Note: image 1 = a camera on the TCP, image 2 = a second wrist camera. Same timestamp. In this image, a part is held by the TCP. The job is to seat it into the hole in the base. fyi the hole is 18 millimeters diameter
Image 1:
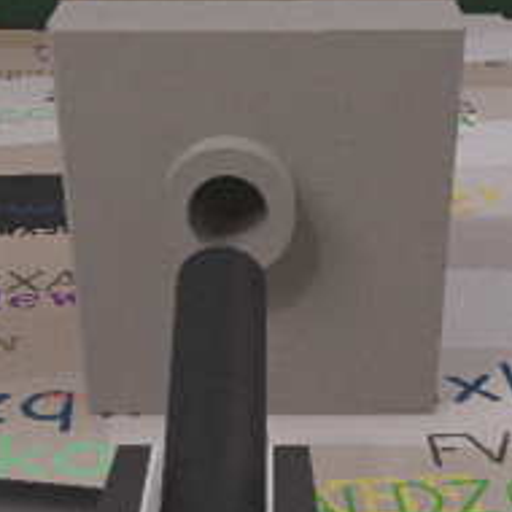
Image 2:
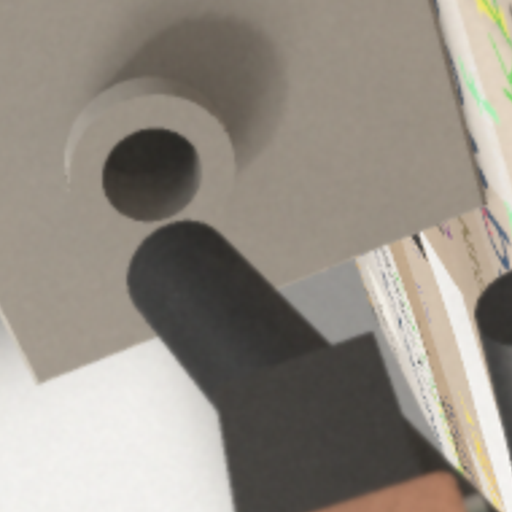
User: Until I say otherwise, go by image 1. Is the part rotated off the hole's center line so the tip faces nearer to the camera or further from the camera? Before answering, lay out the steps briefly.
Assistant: If it were straight, the part would be seen about 24° from end-on
It's seen about 37° from end-on
Its rear end leans 37 - 24 = 13° further from the camera, so its tip points nearer to the camera
=> nearer
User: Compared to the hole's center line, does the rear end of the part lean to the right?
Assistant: yes
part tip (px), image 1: [221, 283]
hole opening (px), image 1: [227, 214]
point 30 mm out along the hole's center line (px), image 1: [222, 269]
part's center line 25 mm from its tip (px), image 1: [218, 366]
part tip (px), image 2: [179, 273]
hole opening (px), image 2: [152, 175]
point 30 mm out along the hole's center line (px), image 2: [174, 254]
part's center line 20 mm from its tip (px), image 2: [224, 323]
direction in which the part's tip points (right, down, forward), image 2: [-0.26, -0.51, 0.82]
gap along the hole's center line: 36.6 mm
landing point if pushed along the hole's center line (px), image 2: [152, 175]
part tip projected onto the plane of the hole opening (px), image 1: [227, 214]
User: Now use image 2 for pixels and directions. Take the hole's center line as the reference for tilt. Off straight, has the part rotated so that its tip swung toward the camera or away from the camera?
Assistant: Away from the camera
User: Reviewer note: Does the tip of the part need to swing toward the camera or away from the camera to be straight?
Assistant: The tip needs to swing 2° toward the camera.
